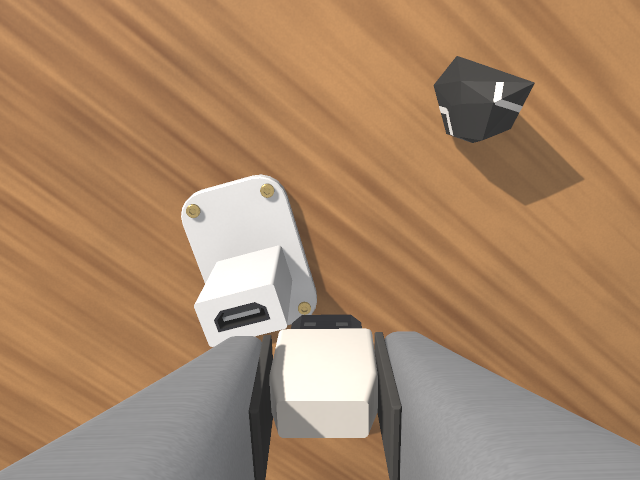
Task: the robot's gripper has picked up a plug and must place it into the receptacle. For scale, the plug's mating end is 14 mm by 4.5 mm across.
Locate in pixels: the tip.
(326, 324)

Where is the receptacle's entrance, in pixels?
(240, 316)

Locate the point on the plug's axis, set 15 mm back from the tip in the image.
(324, 365)

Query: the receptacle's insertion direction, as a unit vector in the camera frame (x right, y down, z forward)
[-0.01, -0.32, 0.95]

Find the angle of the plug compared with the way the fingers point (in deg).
2°

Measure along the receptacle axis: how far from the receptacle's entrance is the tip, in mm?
41.0 mm

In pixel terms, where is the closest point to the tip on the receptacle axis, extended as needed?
(213, 404)

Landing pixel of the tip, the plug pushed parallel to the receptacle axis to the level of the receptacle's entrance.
(323, 254)

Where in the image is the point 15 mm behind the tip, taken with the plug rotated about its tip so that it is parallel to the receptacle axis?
(328, 365)

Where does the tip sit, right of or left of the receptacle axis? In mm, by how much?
right, 20.5 mm

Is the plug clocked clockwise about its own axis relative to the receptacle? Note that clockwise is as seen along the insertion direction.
yes

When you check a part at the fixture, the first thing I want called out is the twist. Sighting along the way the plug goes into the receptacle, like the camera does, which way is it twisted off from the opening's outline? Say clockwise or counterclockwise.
clockwise

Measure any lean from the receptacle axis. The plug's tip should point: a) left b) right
a

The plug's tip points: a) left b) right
b

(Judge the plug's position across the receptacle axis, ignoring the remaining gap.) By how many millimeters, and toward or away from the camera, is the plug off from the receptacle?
23.0 mm toward the camera.

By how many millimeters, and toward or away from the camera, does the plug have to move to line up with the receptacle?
23.0 mm away from the camera.

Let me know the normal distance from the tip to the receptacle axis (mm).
30.8 mm
